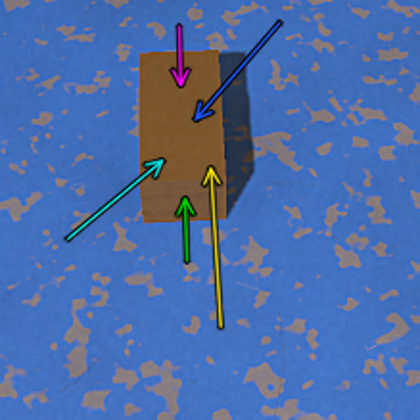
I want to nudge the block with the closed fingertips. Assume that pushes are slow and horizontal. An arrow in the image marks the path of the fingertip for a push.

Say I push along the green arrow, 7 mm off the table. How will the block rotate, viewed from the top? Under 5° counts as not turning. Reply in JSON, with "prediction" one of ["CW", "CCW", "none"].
{"prediction": "none"}
